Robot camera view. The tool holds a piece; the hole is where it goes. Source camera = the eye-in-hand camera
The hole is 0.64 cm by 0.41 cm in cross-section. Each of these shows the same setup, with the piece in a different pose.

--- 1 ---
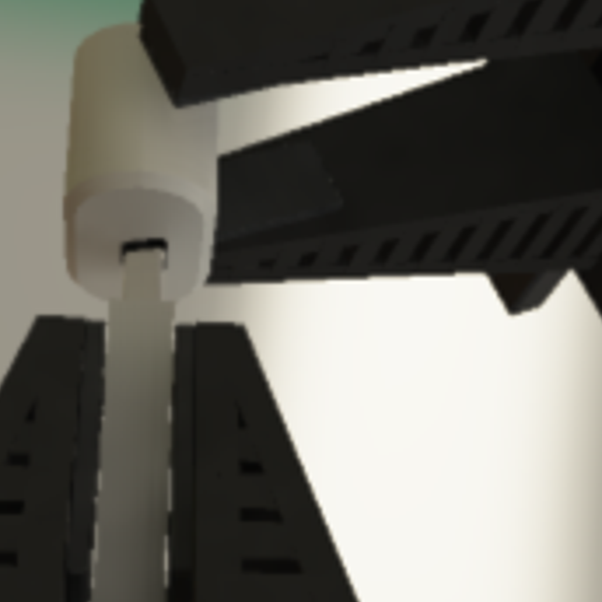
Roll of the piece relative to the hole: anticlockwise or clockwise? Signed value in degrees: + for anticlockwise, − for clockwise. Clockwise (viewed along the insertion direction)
0.0
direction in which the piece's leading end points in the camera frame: [0.00, -0.87, 0.49]

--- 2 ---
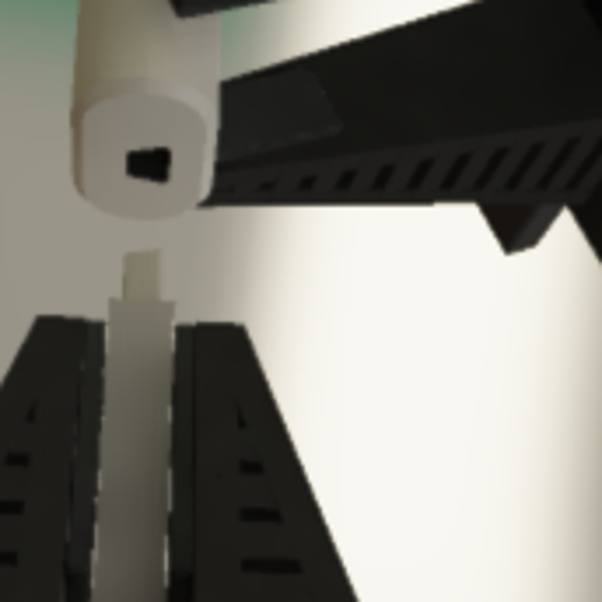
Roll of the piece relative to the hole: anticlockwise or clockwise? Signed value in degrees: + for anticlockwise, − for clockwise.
0.0
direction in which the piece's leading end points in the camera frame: [0.00, -0.87, 0.49]

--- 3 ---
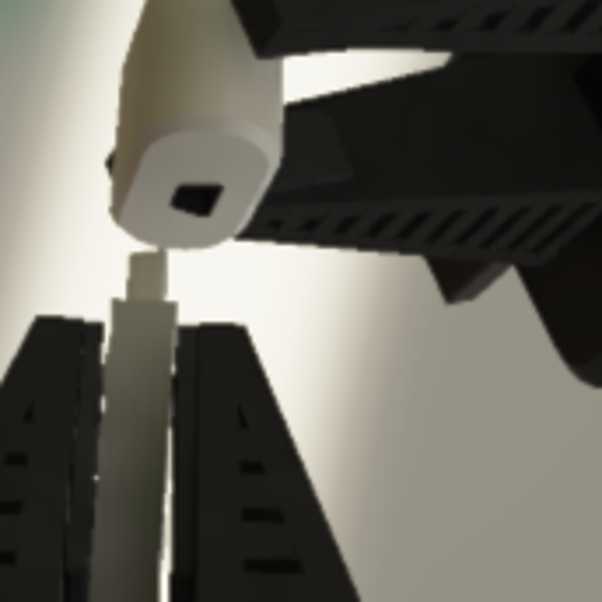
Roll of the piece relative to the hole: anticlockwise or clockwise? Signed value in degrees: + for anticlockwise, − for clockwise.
13.0
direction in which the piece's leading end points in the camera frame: [0.03, -0.87, 0.49]

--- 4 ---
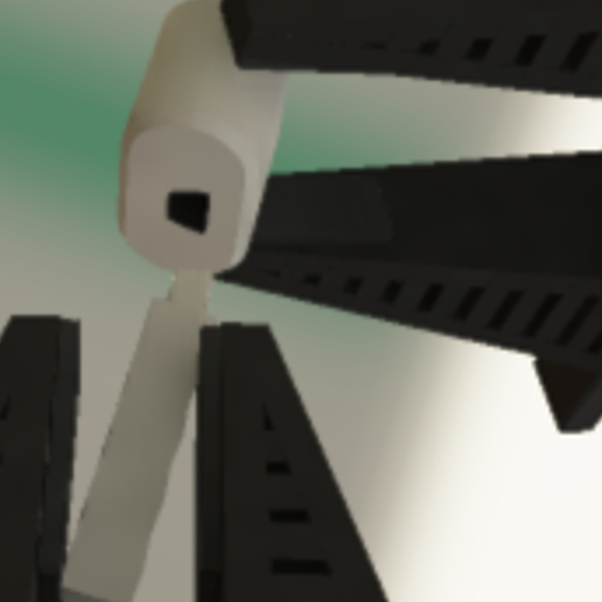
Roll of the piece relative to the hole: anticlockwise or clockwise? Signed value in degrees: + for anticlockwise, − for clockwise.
-8.0
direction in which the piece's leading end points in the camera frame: [0.20, -0.70, 0.69]

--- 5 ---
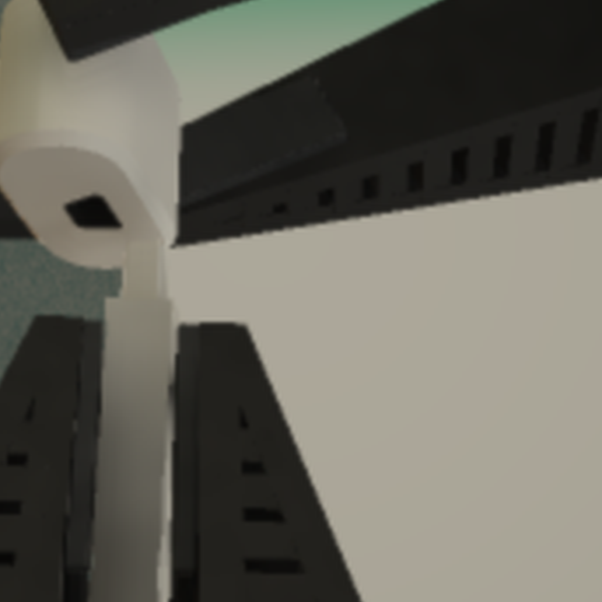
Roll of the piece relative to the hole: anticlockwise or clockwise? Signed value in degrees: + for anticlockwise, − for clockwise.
-11.3
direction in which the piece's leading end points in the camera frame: [0.03, -0.96, 0.28]

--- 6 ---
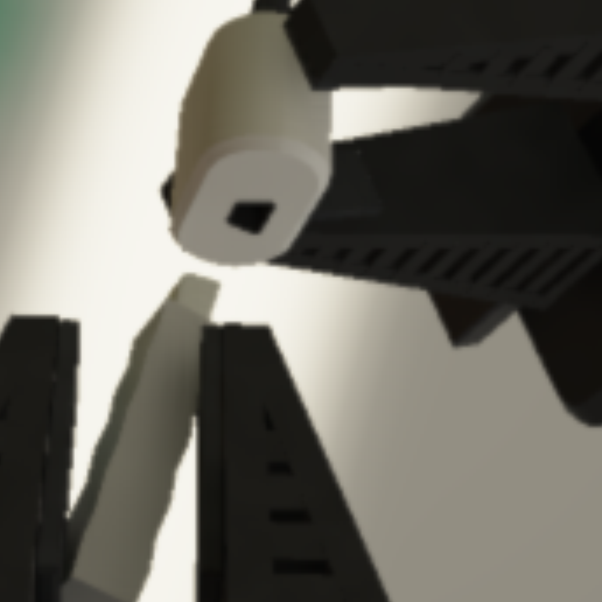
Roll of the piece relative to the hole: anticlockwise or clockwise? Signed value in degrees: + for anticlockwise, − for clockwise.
-9.9
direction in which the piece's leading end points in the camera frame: [0.20, -0.67, 0.72]

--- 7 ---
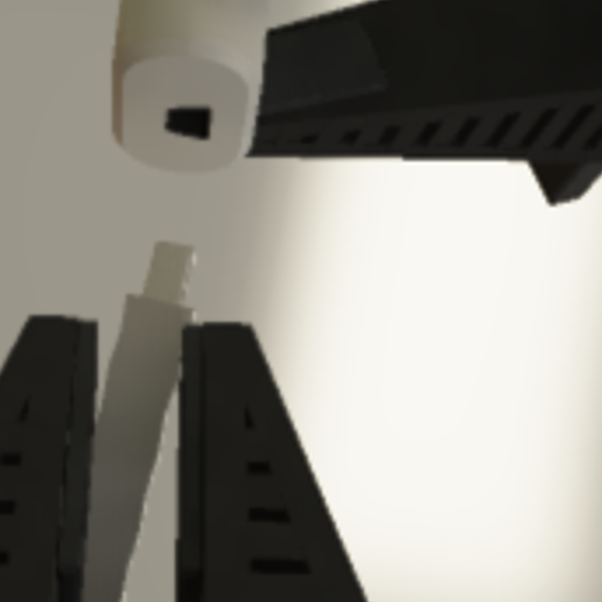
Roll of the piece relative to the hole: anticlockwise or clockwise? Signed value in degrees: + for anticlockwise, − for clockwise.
0.0
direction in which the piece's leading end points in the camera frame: [0.23, -0.95, 0.23]

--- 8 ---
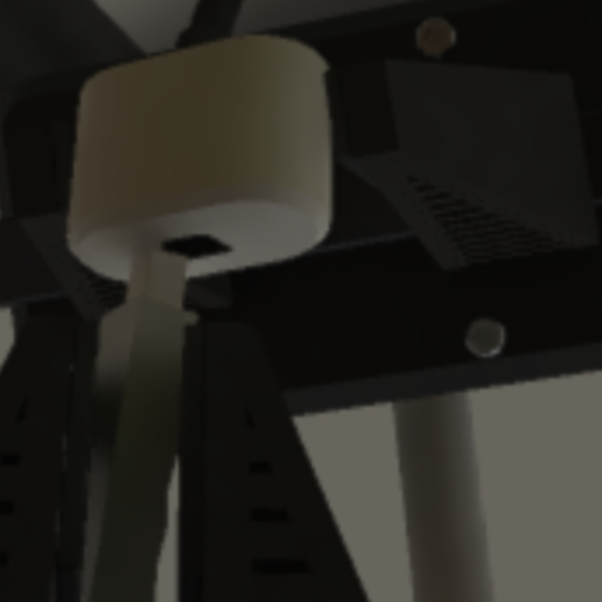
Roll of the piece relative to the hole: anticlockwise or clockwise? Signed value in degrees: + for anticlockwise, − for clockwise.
32.4
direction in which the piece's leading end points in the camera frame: [0.11, -0.87, 0.47]
